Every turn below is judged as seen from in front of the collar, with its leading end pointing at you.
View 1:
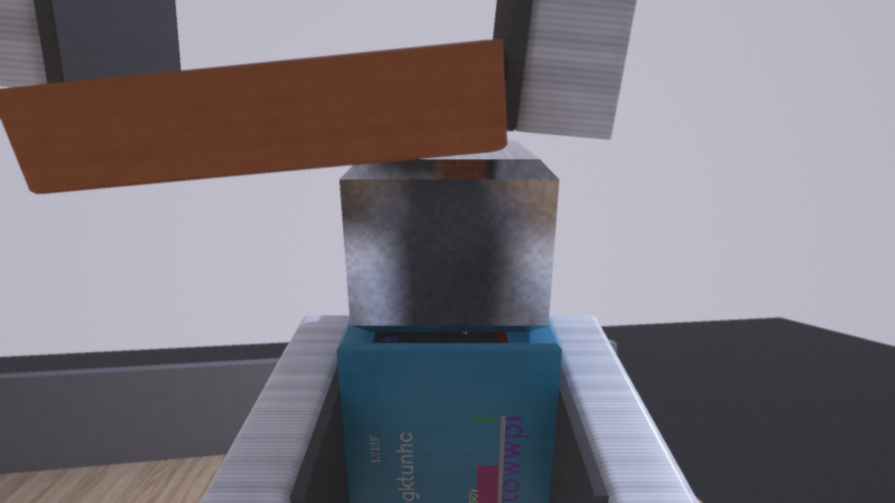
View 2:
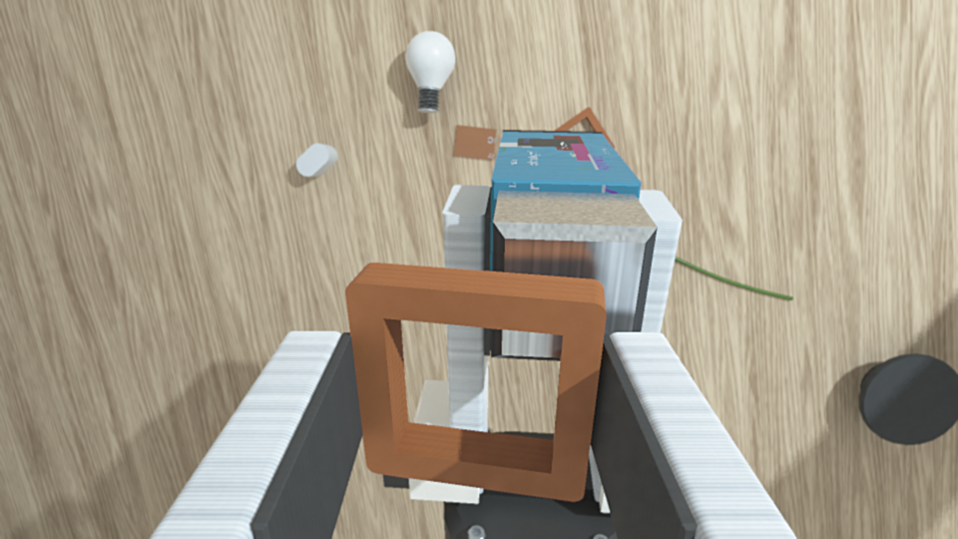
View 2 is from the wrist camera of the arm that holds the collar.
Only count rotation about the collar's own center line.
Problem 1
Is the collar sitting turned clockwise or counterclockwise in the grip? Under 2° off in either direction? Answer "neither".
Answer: neither
